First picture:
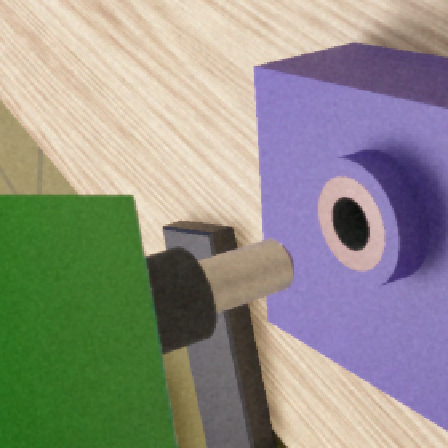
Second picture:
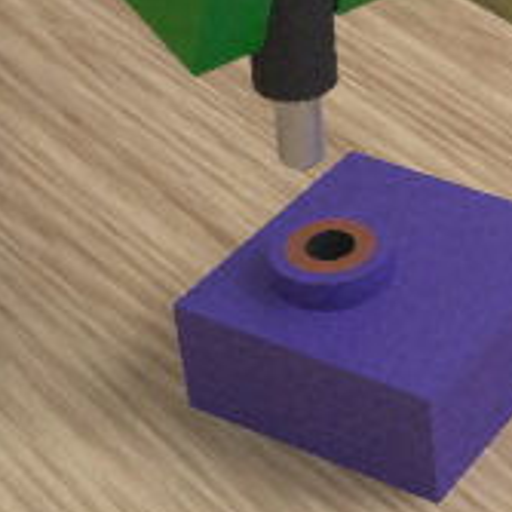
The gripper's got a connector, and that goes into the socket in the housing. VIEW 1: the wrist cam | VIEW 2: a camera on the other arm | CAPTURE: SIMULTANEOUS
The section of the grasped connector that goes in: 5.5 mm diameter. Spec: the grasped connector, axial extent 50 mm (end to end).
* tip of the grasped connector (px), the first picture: (283, 262)
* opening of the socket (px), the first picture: (350, 223)
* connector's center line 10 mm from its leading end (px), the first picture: (199, 290)
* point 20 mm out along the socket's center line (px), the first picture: (192, 273)
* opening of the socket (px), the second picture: (330, 245)
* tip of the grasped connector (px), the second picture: (302, 160)
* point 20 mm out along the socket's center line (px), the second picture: (314, 103)
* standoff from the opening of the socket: 11.1 mm
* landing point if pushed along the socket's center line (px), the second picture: (311, 237)
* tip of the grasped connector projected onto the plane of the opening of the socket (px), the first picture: (369, 234)
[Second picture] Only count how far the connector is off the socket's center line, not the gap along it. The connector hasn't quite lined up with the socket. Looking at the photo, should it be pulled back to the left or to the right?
It should be pulled back to the right.
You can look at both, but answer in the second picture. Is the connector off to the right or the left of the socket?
It's off to the left.
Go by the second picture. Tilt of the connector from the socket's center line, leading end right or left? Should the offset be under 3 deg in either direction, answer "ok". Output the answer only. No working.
ok
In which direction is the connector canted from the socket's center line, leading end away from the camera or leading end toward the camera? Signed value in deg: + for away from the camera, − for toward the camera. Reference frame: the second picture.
0
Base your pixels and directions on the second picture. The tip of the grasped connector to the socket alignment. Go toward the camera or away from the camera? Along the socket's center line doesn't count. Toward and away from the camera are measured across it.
toward
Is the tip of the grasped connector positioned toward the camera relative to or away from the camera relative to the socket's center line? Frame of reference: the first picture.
toward
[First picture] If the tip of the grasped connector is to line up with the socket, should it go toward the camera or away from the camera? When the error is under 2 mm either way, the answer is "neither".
away
